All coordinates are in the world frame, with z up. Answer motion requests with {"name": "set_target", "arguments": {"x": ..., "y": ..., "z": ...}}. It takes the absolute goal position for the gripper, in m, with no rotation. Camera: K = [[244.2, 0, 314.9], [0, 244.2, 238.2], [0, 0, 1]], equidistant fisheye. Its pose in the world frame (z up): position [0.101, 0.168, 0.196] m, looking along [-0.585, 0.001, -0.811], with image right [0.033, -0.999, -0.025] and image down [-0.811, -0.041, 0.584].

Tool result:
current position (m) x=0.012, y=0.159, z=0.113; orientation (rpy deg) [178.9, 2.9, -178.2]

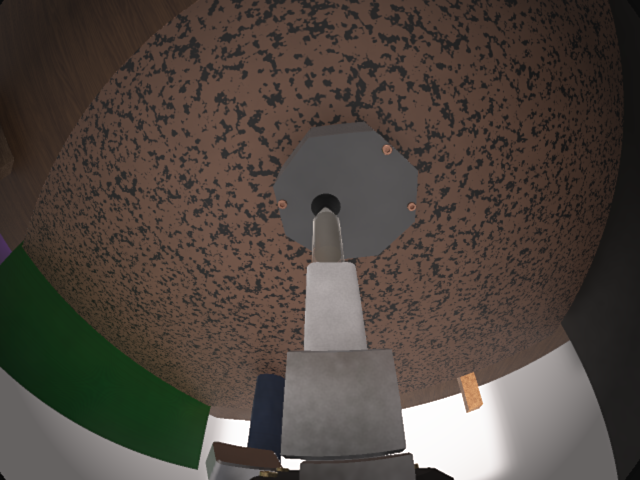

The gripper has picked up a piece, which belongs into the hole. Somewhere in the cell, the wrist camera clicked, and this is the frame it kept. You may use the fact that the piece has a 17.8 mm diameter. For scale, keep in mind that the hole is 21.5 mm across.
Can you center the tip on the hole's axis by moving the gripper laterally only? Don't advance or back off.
{"name": "set_target", "arguments": {"x": 0.015, "y": 0.159, "z": 0.113}}
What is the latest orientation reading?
[178.9, 2.9, -178.2]
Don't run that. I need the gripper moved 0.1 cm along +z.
{"name": "set_target", "arguments": {"x": 0.012, "y": 0.159, "z": 0.114}}
